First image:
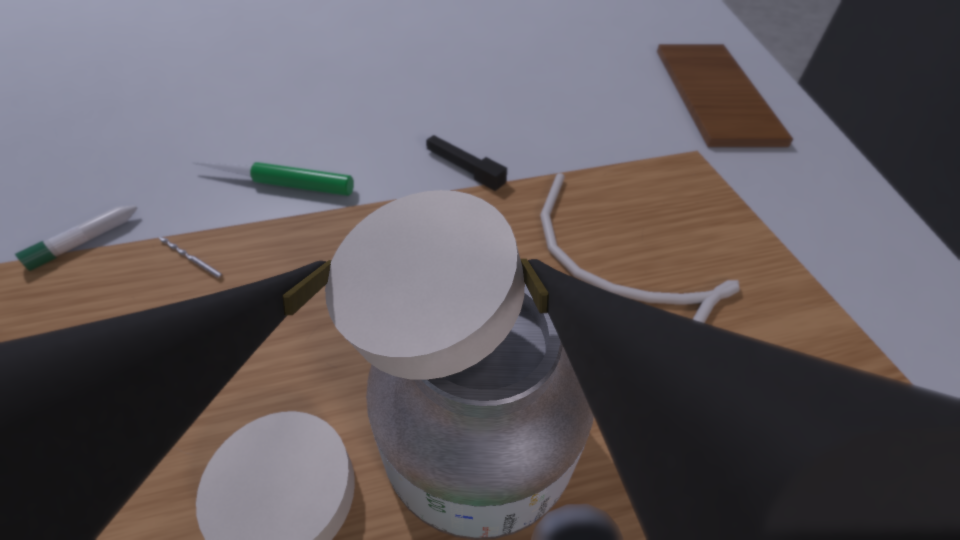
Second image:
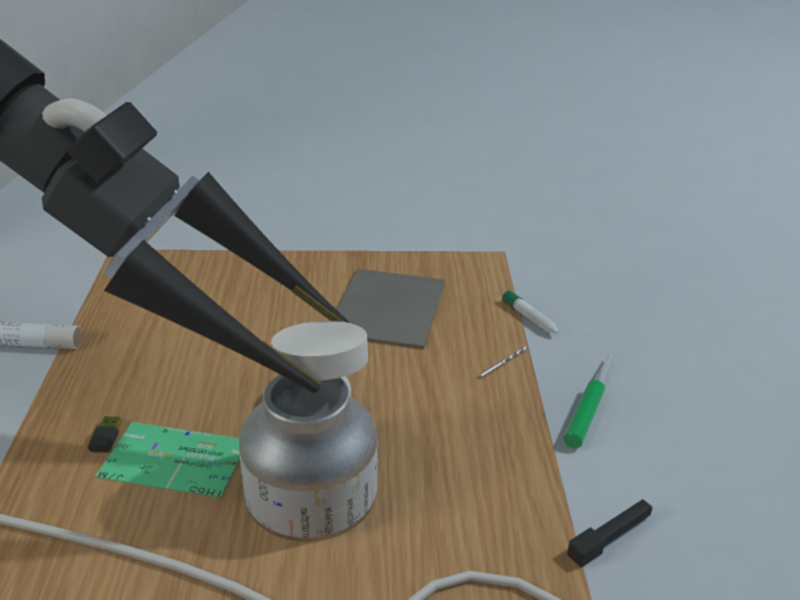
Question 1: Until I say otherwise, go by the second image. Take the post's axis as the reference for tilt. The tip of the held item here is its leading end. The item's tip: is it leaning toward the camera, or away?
toward

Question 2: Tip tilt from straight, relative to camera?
15° toward the camera.

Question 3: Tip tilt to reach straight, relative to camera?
15° away from the camera.

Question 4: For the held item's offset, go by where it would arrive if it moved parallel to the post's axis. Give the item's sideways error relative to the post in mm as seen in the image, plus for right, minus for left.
+10 mm

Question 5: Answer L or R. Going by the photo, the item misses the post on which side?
R

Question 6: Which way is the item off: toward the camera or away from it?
Away from the camera, 13 mm.
